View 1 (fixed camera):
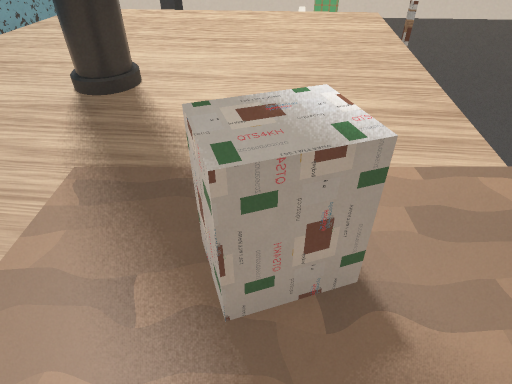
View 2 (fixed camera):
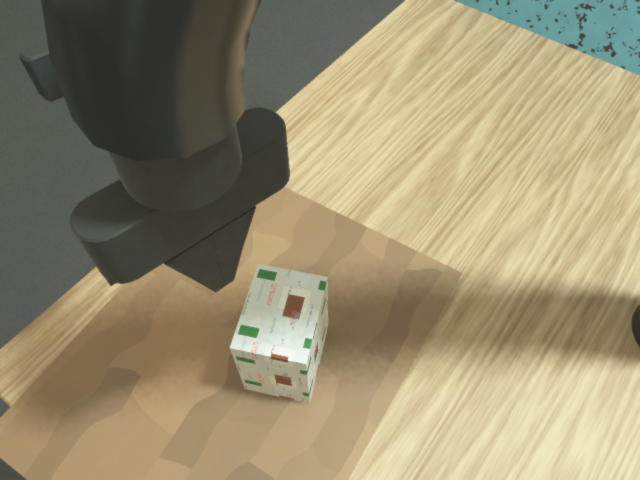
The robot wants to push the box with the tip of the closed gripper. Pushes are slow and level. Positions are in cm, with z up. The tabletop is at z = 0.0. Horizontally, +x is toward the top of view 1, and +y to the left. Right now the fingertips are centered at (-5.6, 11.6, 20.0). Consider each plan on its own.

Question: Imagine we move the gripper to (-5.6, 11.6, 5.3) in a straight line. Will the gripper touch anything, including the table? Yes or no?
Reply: Yes

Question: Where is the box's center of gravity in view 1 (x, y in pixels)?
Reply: (277, 200)

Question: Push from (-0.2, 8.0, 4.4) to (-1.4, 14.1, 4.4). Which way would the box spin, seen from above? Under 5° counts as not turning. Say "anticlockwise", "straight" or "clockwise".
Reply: anticlockwise

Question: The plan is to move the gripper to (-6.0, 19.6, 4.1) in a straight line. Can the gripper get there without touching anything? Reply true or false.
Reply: false
